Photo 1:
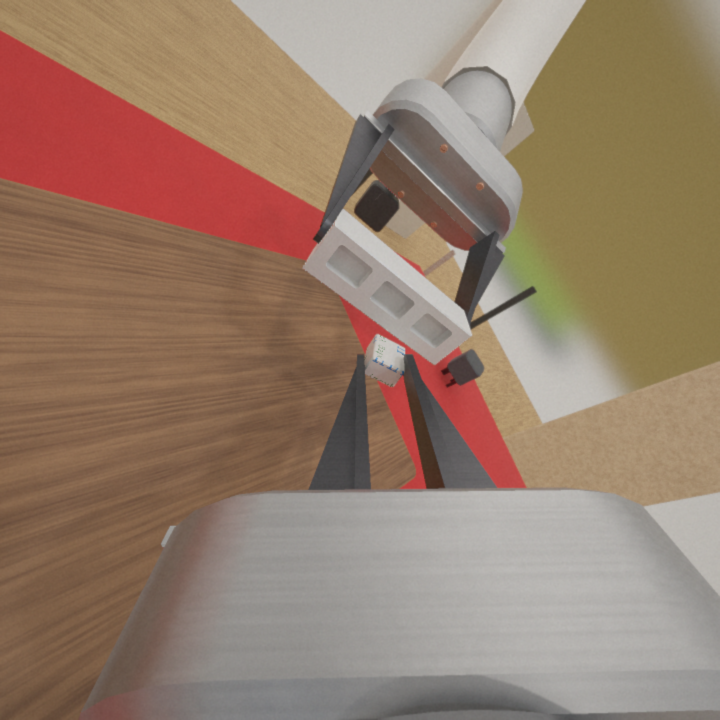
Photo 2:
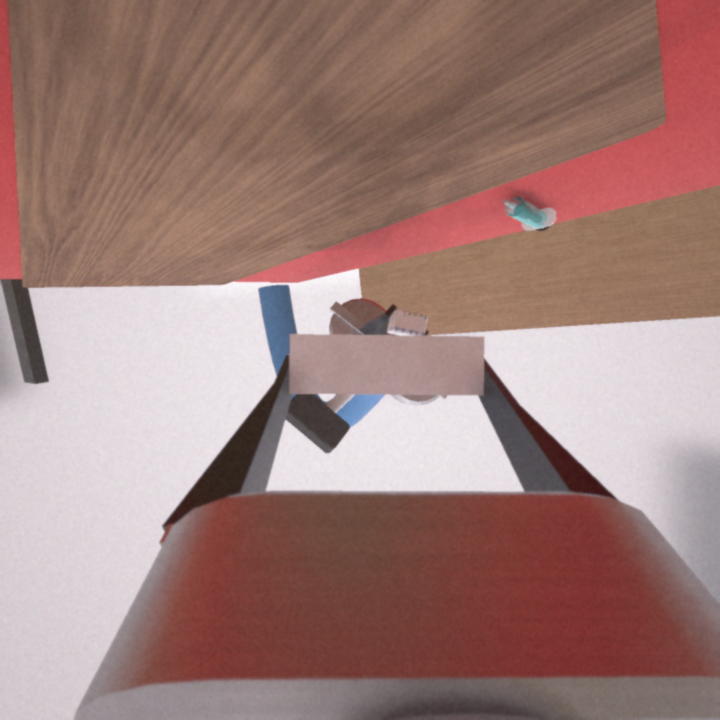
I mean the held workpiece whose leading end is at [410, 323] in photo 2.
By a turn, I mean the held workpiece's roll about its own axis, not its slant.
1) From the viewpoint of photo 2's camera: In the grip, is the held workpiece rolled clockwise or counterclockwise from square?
counterclockwise
